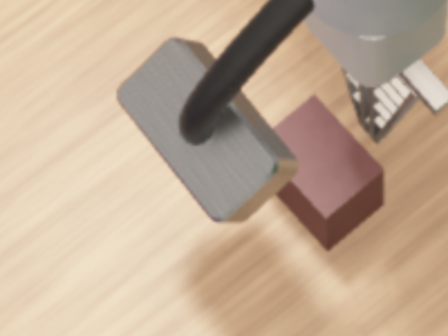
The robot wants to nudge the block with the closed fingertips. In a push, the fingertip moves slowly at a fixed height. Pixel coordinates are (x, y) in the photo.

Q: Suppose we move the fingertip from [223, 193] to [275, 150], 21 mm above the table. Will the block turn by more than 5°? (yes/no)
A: yes
